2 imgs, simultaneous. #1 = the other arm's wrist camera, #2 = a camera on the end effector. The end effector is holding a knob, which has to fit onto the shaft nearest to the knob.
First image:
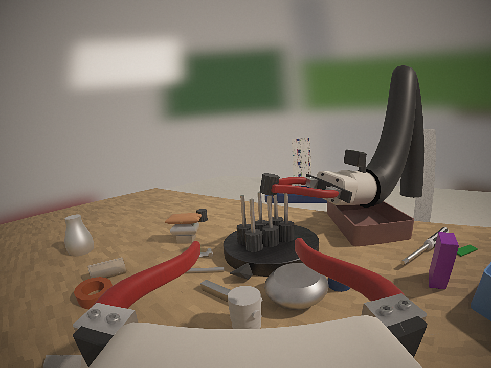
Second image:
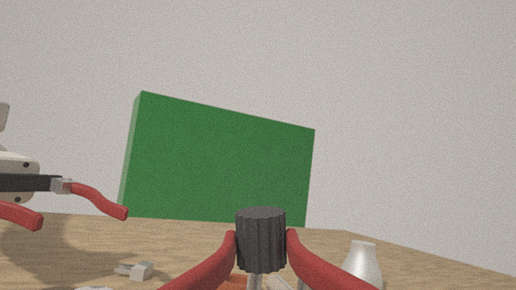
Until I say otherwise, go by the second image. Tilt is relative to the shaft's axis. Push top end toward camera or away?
away
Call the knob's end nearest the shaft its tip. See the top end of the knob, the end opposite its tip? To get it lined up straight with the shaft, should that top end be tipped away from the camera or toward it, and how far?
Away from the camera, 9.6 degrees.
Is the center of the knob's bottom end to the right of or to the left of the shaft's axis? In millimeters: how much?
2 mm right
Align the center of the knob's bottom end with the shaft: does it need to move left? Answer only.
Yes
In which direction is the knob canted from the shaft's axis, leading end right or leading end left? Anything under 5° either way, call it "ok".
Right
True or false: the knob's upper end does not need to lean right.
false
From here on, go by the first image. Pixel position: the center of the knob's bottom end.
(268, 192)
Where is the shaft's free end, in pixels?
(269, 195)
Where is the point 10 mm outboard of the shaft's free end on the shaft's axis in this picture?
(269, 188)
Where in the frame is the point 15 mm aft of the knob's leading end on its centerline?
(270, 181)
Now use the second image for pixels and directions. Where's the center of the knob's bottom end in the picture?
(261, 263)
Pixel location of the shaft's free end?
(257, 272)
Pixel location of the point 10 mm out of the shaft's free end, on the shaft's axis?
(259, 249)
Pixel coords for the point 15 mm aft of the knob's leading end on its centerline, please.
(260, 230)
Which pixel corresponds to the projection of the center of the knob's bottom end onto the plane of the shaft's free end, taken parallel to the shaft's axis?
(260, 272)
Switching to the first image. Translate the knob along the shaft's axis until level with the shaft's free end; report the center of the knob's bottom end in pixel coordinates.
(268, 195)
